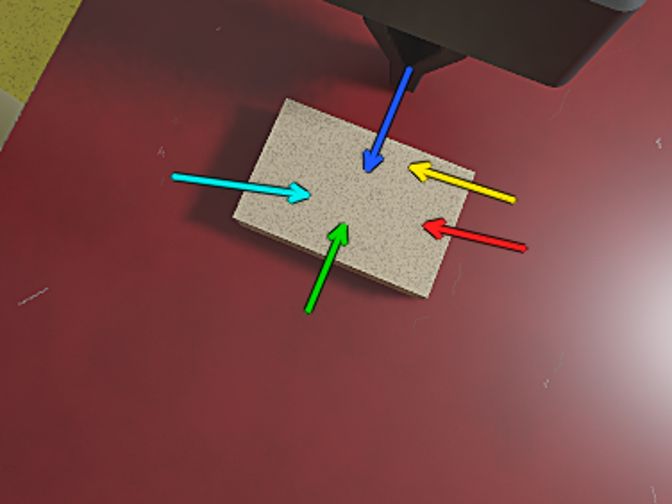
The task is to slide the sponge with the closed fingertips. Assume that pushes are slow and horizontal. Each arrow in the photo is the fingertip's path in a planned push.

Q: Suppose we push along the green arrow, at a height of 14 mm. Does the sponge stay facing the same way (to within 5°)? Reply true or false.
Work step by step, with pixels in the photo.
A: The push goes from (308, 310) to (343, 226).
In the photo, it goes mostly up.
The center of mass is at (354, 200).
The push's line passes through the center of mass.
Pushing up, through the center of mass, slides it with almost no turn.
Answer: true
